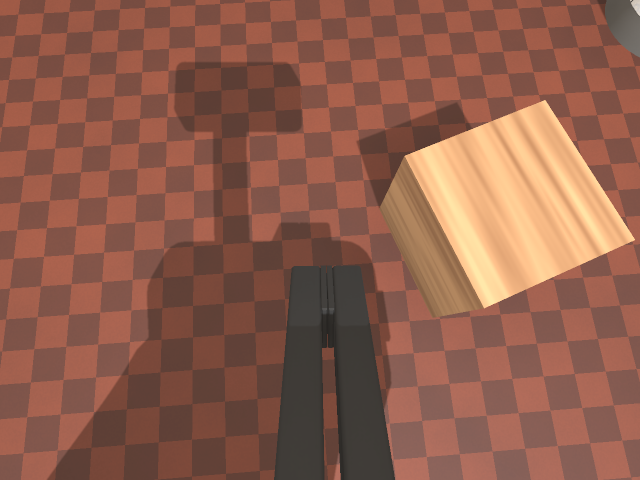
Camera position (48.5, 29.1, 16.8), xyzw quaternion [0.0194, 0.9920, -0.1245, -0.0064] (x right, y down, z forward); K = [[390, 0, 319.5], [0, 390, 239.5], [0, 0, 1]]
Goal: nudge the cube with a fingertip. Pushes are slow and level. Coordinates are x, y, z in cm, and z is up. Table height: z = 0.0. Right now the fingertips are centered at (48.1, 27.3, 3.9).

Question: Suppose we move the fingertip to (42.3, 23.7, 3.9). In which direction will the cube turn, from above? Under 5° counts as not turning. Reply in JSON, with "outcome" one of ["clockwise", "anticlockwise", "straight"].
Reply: {"outcome": "clockwise"}
